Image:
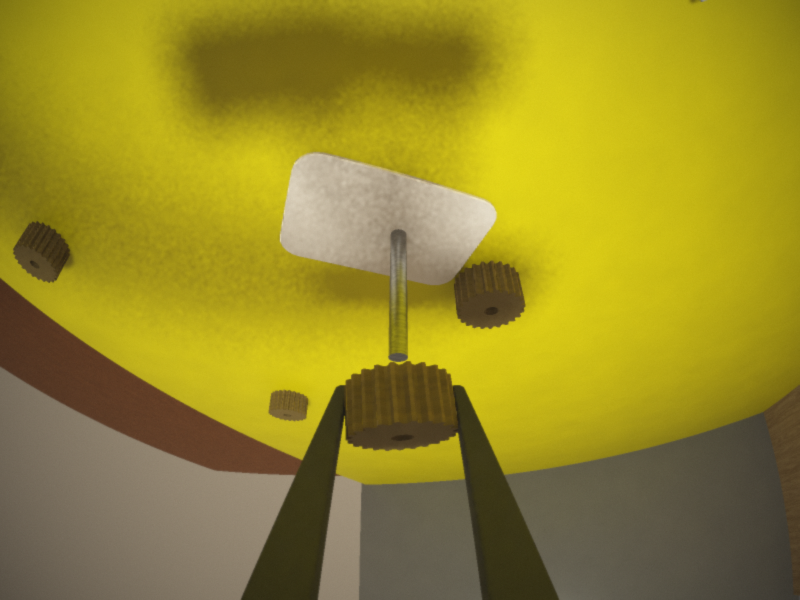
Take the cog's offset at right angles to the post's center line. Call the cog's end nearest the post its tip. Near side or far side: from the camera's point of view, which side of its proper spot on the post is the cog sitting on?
Near side

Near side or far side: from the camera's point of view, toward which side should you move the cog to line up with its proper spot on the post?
Far side

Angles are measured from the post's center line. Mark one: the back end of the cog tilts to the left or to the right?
right
